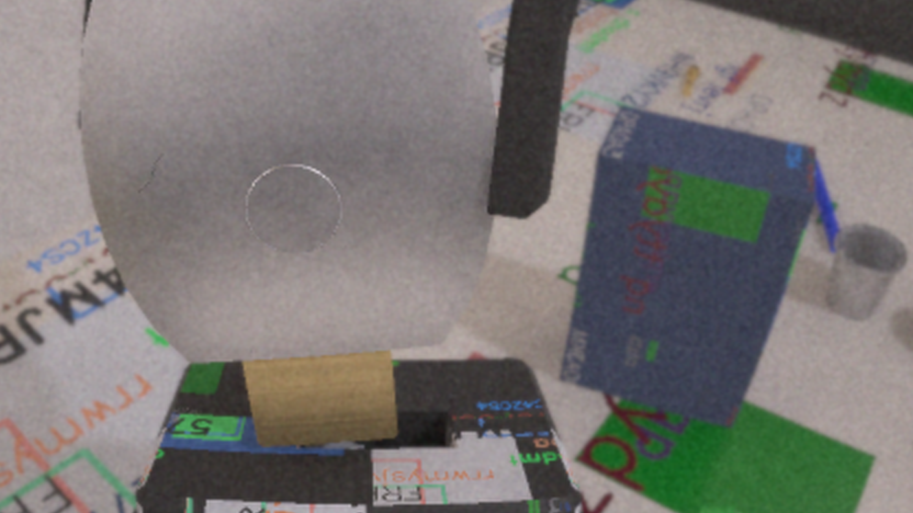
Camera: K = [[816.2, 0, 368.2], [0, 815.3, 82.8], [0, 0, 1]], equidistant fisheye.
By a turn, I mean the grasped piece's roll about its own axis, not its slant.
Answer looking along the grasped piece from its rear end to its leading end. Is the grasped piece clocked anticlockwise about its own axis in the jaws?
yes

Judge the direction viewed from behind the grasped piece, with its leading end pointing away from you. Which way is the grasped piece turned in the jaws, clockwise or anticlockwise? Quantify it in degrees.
anticlockwise, 21°

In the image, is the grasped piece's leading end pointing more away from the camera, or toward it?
away

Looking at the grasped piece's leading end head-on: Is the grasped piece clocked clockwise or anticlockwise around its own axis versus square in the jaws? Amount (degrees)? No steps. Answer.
clockwise, 21°

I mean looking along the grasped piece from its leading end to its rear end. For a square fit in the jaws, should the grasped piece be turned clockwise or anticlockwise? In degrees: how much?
anticlockwise, 21°
